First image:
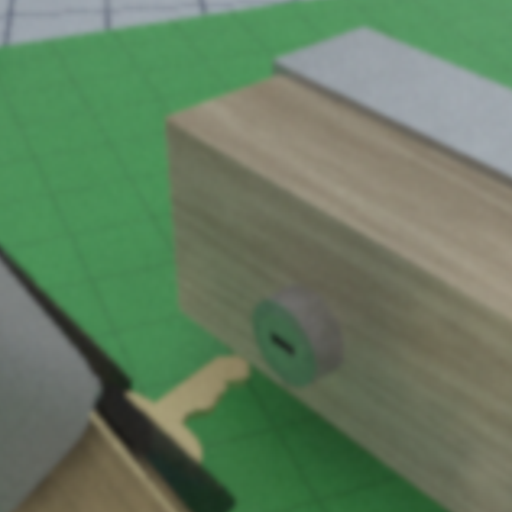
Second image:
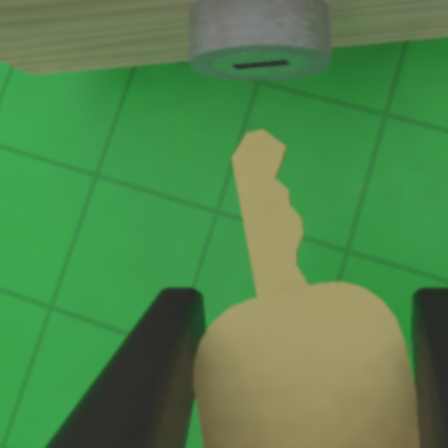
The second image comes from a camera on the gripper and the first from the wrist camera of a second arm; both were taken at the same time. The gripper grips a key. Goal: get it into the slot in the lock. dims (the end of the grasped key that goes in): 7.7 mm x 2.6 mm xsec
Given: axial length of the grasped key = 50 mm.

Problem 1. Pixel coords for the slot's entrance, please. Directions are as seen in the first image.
(282, 344)

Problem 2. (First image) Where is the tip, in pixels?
(242, 363)

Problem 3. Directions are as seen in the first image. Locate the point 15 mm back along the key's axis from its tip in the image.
(192, 401)

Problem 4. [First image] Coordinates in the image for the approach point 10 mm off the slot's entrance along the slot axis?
(245, 364)

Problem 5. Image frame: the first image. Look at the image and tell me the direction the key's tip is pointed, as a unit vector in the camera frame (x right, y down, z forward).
[0.62, -0.47, 0.62]

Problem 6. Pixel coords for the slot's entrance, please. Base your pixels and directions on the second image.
(261, 64)

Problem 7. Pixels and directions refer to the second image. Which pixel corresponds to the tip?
(256, 132)

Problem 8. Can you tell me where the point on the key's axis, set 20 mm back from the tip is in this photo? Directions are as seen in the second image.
(283, 275)

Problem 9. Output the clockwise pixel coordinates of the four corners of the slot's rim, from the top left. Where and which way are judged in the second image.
(230, 64), (285, 59), (290, 64), (237, 69)

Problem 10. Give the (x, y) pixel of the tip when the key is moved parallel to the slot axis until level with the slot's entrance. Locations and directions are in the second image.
(254, 66)

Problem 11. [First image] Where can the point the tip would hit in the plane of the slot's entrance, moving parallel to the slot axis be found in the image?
(279, 344)

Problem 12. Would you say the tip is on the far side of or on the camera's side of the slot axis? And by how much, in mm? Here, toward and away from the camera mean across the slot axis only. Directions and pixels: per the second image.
1.0 mm to the far side

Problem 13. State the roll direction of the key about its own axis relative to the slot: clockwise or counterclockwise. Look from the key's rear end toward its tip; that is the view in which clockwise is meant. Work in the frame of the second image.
Clockwise

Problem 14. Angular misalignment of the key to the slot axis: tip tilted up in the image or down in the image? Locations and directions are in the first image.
Up
